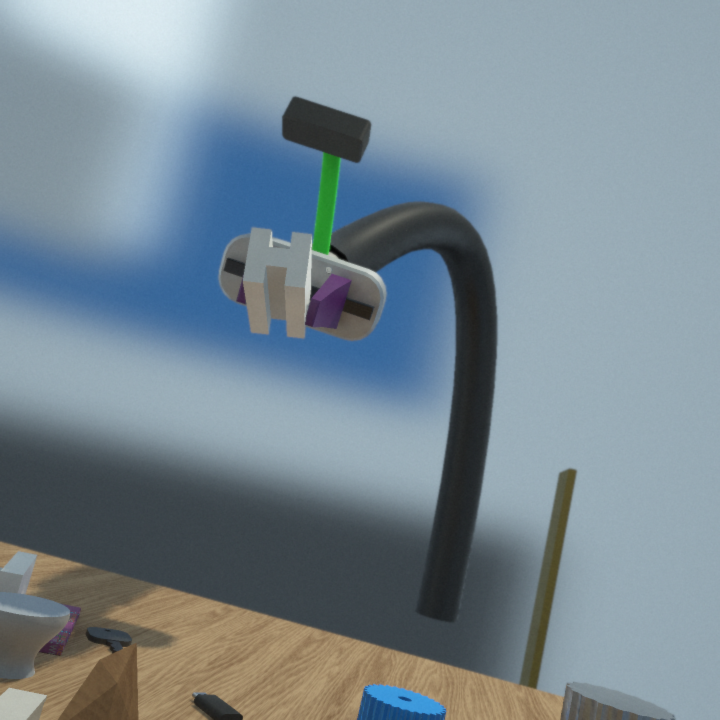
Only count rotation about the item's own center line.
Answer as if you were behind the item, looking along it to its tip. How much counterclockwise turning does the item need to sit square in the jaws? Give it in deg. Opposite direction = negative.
13
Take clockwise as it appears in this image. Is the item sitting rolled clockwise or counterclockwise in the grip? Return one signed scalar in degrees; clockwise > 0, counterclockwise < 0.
-13
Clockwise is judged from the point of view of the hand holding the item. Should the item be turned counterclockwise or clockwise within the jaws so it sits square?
Counterclockwise
